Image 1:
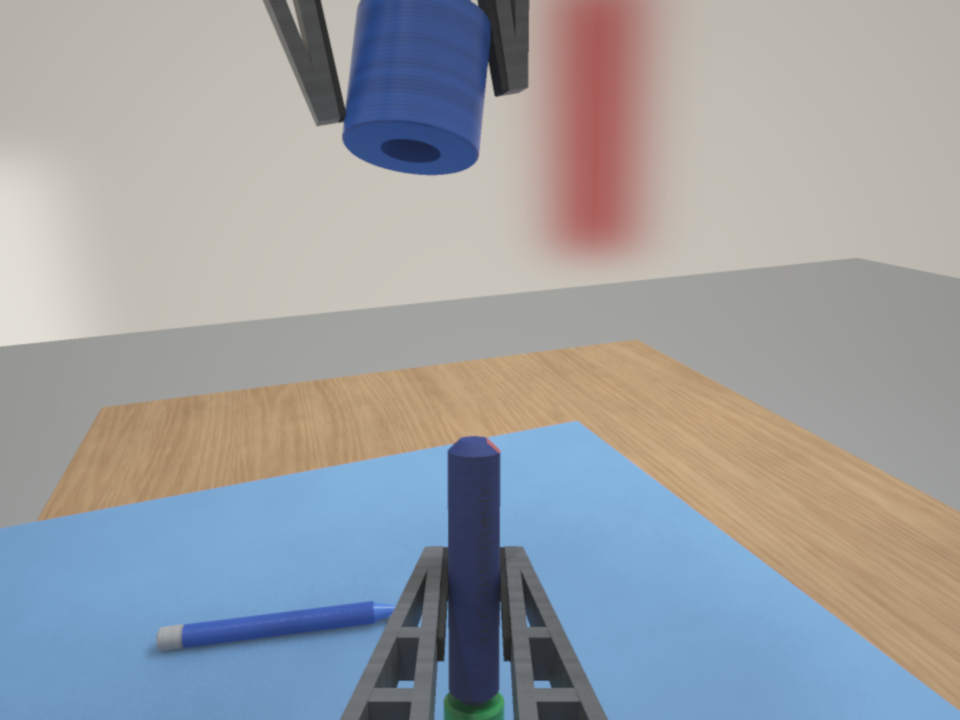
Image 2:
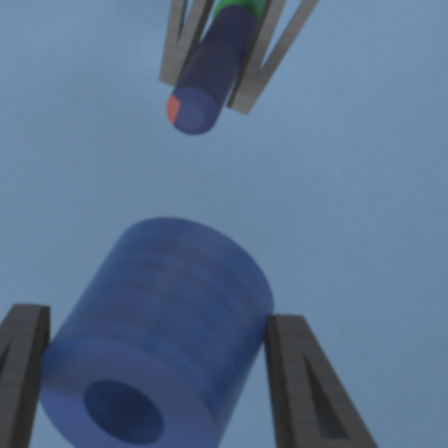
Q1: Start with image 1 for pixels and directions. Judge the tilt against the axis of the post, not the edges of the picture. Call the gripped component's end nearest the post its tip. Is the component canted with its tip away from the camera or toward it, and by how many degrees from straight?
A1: Tip toward the camera, 11°
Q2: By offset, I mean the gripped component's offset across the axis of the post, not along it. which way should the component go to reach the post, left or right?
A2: right
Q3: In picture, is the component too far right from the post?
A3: No
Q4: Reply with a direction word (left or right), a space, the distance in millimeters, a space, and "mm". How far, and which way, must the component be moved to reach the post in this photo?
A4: right 9 mm
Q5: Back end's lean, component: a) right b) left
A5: a
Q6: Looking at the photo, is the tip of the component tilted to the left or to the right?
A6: To the left.
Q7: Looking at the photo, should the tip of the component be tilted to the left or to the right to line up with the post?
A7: To the right.
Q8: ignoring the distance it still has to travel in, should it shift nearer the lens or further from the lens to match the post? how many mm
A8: further from the lens, 2 mm
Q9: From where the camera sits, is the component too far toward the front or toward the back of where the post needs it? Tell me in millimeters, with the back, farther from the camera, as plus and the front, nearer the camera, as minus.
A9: -2 mm
